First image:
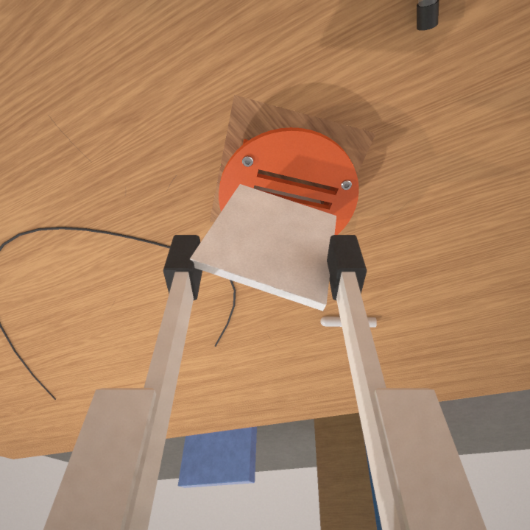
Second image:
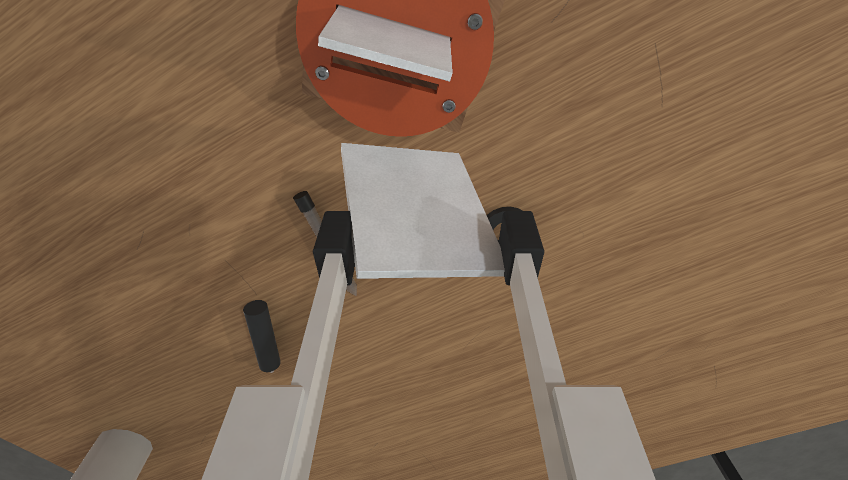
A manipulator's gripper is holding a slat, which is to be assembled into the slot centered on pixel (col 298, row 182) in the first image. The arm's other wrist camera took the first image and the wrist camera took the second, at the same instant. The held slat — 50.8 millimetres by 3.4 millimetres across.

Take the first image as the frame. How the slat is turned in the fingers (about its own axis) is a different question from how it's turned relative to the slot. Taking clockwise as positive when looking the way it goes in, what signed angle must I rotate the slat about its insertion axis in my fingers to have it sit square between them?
-14°

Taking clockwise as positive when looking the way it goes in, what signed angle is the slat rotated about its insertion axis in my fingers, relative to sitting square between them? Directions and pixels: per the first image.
14°

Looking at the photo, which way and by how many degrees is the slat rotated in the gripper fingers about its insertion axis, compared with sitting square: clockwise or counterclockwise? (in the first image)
clockwise, 14°

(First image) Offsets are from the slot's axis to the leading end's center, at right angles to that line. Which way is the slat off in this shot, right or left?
It's off to the left.

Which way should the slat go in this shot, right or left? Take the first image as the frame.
It should go right.

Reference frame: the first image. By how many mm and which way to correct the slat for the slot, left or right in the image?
7.7 mm right

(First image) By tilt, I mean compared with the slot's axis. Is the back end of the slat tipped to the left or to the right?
left

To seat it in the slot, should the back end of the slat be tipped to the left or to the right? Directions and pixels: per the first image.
right

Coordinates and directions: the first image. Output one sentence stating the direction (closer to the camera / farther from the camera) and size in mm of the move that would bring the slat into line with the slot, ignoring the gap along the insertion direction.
Move it 15.3 mm farther from the camera.

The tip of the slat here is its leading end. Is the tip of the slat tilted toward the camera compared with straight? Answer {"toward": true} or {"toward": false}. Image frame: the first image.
{"toward": false}

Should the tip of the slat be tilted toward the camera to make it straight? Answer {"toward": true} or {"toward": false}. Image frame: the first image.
{"toward": true}
